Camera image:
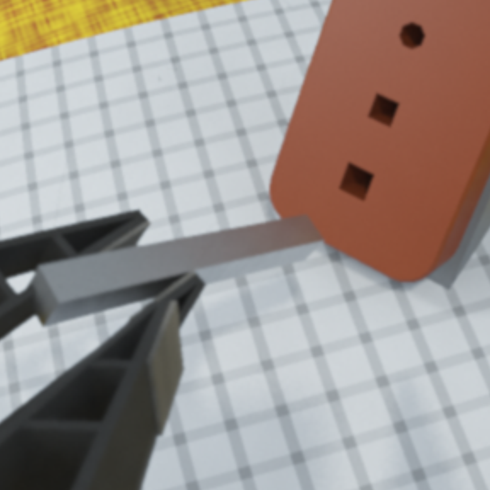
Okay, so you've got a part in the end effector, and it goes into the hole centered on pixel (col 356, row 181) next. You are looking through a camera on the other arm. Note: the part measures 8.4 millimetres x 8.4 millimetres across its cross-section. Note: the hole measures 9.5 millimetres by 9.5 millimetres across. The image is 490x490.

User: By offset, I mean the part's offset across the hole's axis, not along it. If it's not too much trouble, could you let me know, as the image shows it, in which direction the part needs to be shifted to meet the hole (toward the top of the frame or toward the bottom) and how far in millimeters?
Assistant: Toward the top of the frame, 8.8 mm
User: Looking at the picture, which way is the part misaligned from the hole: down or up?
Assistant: Down
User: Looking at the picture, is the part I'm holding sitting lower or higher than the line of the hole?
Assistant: lower
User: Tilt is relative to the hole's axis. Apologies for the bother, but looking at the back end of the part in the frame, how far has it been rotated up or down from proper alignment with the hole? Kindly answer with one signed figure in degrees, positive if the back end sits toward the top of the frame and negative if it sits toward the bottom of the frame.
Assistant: +8°
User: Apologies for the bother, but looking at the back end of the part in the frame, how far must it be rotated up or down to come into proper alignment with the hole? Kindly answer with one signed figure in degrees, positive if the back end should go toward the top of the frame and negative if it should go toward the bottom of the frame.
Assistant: -8°
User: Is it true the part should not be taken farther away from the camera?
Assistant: No
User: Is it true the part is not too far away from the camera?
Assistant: Yes
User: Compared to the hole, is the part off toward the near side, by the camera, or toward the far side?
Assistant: Toward the near side, 8.2 mm.
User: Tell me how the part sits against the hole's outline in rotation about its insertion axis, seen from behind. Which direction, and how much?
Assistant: Clockwise, 24 degrees
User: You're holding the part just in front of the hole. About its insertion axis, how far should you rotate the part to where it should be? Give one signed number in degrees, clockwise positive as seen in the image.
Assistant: -24°
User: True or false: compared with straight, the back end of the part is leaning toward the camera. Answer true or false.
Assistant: false
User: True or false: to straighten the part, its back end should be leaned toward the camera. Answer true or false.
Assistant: true
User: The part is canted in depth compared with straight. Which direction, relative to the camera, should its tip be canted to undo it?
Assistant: Away from the camera
